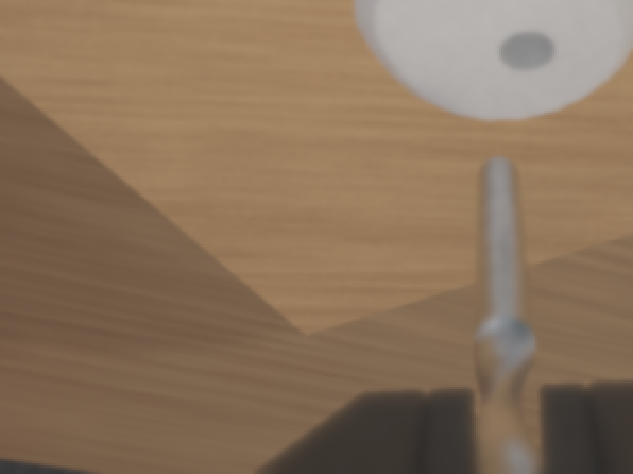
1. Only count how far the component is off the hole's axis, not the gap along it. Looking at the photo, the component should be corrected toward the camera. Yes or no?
Yes
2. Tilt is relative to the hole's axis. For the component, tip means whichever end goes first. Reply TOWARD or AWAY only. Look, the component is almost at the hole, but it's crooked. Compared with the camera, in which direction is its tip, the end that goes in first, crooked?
AWAY
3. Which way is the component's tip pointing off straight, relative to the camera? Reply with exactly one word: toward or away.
away
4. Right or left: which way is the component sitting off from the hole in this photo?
left
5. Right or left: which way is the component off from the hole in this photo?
It's off to the left.
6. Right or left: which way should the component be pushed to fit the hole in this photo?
It should be pushed to the right.
